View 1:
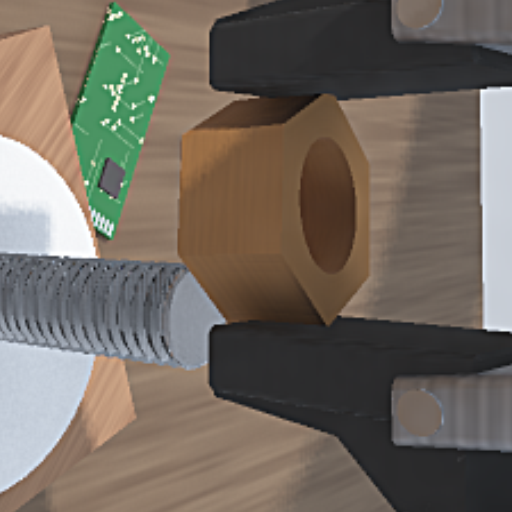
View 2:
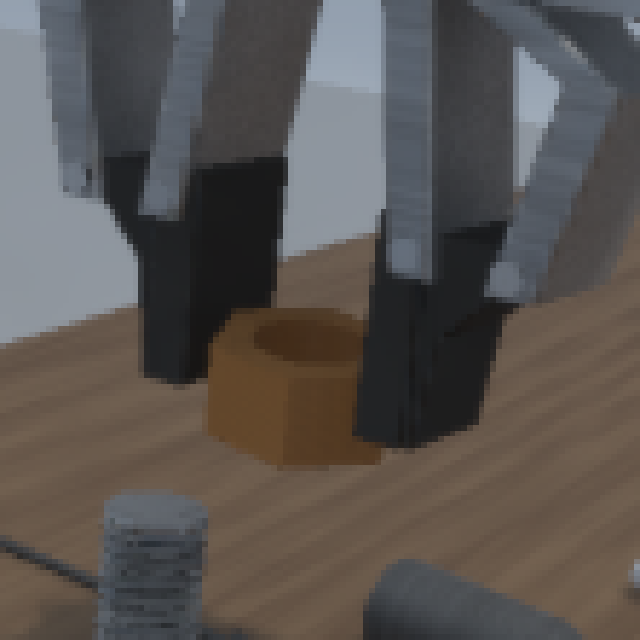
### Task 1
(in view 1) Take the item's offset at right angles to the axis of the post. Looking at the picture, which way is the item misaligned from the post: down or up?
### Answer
Up
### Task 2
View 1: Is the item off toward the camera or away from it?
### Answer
toward
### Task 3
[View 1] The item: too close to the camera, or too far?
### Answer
Too close
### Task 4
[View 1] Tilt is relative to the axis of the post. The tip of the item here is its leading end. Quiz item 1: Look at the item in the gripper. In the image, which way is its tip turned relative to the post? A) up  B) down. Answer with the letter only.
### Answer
B
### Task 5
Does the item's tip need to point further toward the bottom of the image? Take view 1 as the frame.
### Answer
No
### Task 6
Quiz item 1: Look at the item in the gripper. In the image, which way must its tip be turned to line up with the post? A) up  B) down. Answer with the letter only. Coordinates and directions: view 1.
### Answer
A
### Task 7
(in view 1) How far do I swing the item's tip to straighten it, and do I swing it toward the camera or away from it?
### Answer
5°, away from the camera
